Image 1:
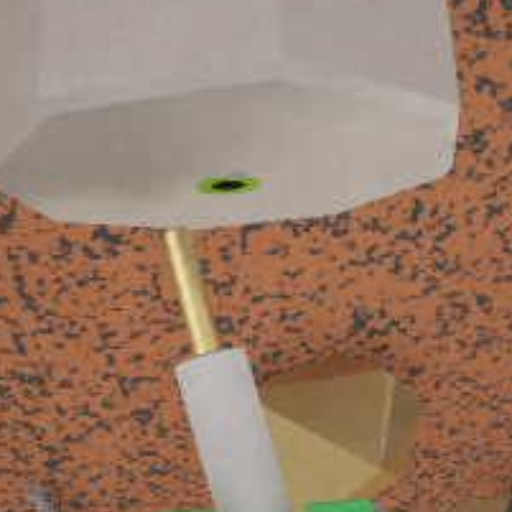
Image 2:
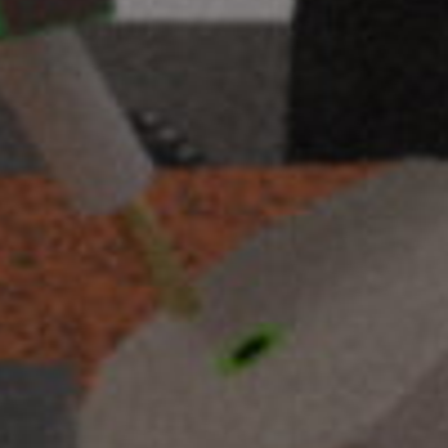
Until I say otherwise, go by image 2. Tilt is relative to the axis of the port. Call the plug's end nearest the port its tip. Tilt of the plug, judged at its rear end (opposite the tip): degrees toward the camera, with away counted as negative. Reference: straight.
11°
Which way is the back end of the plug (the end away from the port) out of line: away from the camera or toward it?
Toward it
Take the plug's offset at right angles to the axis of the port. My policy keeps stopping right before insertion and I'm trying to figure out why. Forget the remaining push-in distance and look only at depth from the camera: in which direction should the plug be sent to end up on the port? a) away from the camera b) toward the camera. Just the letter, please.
b
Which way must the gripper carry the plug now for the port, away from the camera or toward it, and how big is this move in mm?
Toward the camera, 7.2 mm.
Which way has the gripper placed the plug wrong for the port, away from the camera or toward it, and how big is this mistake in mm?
Away from the camera, 7.2 mm.
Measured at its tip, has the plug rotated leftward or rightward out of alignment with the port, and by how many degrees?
Leftward, 3°
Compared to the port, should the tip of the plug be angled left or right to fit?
Right.
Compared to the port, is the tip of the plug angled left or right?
Left.
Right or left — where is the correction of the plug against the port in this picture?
Right
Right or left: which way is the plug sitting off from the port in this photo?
left
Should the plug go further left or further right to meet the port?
right
